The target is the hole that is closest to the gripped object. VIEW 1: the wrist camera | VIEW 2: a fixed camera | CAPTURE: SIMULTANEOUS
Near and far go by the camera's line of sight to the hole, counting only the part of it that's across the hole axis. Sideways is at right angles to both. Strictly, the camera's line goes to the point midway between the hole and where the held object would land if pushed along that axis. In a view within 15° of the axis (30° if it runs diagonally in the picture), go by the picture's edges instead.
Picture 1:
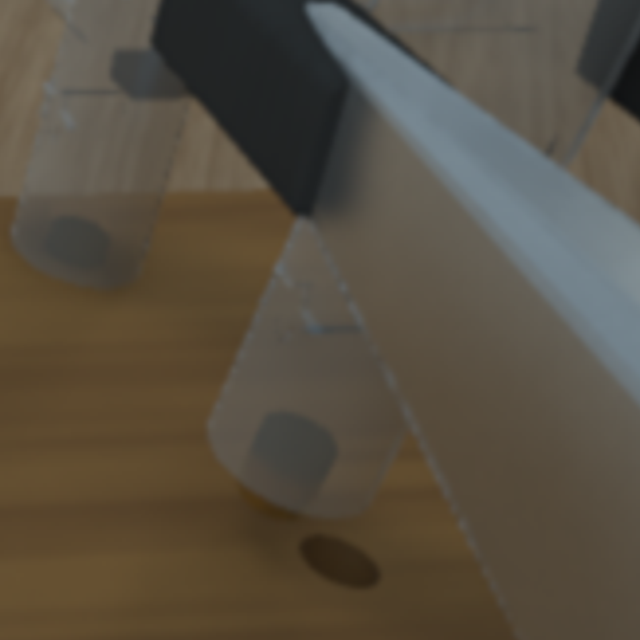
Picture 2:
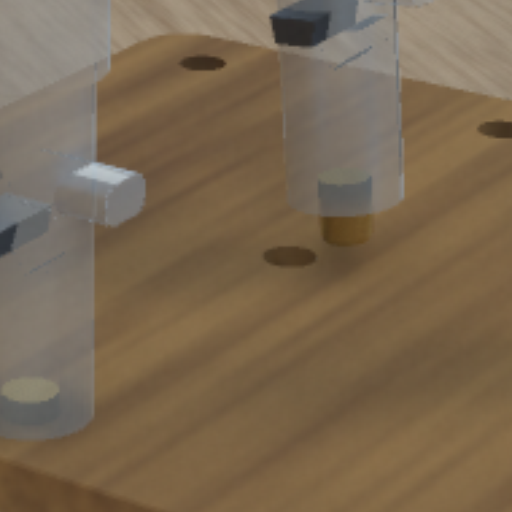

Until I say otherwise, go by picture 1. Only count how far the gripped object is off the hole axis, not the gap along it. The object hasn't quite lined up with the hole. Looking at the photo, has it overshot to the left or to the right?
It has overshot to the left.

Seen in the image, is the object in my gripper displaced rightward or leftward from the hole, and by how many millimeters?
Leftward, 7 mm

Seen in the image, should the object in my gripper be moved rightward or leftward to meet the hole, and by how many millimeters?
Rightward, 7 mm

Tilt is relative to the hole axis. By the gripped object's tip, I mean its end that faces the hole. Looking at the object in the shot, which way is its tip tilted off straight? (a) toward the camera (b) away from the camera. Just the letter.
b

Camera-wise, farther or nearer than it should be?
Farther

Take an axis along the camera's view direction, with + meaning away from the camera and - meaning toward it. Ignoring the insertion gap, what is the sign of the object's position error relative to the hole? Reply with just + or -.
+

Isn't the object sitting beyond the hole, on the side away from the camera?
Yes

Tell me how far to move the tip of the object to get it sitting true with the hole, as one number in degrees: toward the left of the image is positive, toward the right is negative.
-4°
